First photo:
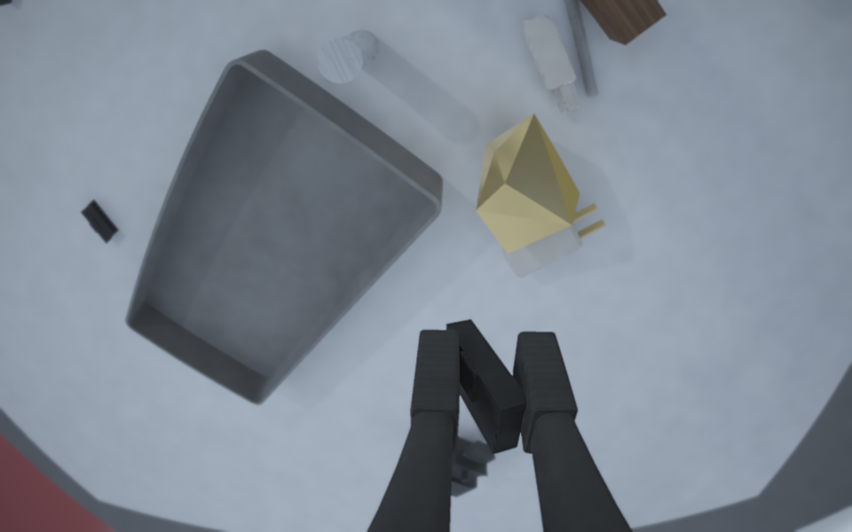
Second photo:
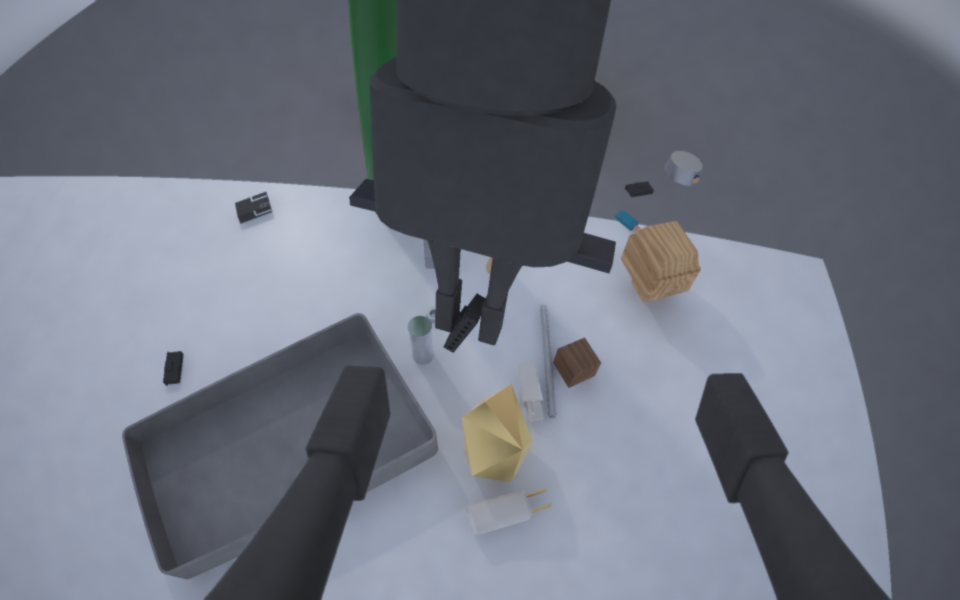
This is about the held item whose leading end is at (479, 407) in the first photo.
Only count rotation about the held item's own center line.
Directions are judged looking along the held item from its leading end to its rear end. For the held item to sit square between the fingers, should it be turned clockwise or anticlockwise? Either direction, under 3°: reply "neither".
anticlockwise

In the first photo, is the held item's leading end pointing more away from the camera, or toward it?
away

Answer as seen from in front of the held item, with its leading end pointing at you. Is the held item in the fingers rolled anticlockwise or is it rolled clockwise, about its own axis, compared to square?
clockwise

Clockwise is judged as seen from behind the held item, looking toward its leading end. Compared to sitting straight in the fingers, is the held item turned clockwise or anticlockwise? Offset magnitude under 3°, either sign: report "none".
anticlockwise

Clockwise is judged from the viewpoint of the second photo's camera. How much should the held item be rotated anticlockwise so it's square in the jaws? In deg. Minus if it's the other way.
+21
